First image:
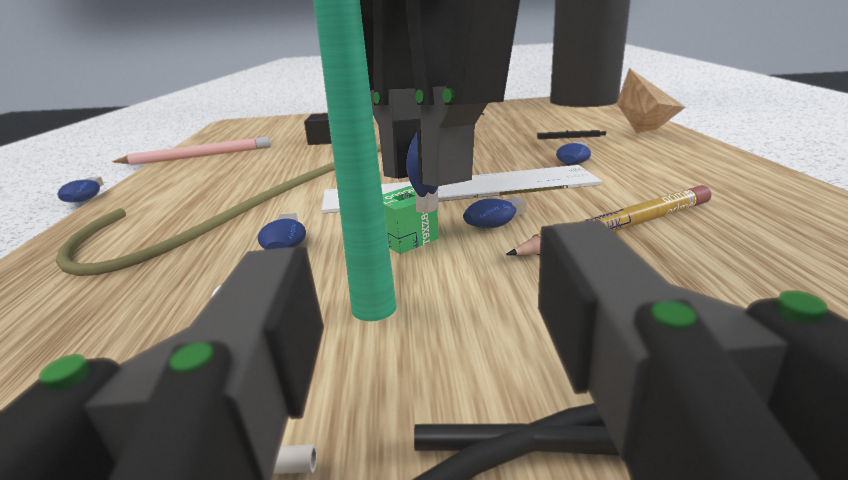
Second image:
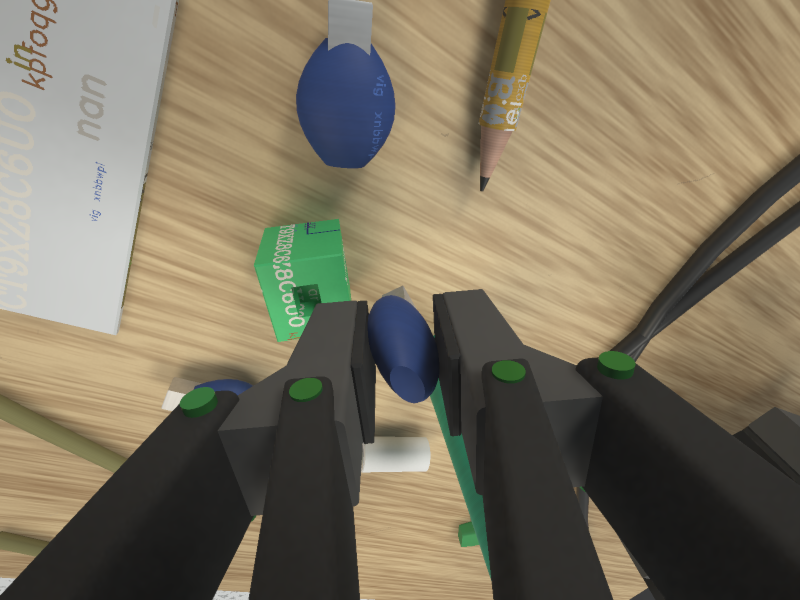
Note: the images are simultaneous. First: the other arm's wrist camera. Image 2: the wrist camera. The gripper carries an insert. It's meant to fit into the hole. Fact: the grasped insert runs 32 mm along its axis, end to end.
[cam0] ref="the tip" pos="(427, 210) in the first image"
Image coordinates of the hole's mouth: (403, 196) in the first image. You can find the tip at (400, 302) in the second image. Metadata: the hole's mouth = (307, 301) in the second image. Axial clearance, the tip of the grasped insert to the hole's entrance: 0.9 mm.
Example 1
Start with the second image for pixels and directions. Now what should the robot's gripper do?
Swing the insert's back end 7 deg right and 6 deg to the far side, pivoting on its tip. Turn it 23 deg clockwise, as seen from its back end. Move the insert 0.0227 m left and 0.0033 m to the near side. Then guide it straight in.

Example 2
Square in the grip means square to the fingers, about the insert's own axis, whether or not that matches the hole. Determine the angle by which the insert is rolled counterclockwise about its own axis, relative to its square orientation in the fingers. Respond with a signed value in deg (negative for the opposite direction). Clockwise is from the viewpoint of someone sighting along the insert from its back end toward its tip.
23

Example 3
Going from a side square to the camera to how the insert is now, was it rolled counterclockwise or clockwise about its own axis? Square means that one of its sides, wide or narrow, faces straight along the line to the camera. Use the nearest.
counterclockwise
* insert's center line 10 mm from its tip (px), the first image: (426, 186)
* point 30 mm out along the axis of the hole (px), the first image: (398, 131)
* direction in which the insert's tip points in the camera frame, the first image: [0.04, 0.95, 0.29]
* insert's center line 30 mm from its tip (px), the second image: (406, 377)
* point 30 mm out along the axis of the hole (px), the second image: (303, 390)
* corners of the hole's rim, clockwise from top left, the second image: (290, 287), (317, 283), (324, 313), (298, 317)
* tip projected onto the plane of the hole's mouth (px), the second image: (399, 300)
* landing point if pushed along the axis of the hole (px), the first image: (427, 212)
